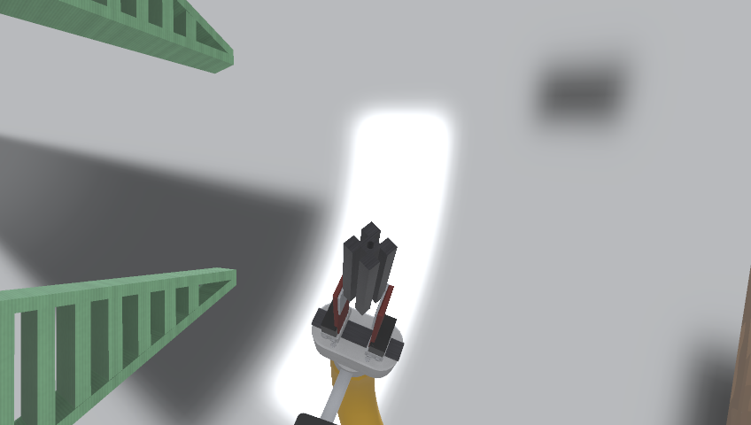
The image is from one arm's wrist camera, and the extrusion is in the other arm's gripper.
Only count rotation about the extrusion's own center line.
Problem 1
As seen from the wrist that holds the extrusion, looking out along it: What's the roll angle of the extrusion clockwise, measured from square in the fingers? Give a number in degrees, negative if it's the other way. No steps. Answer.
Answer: -26
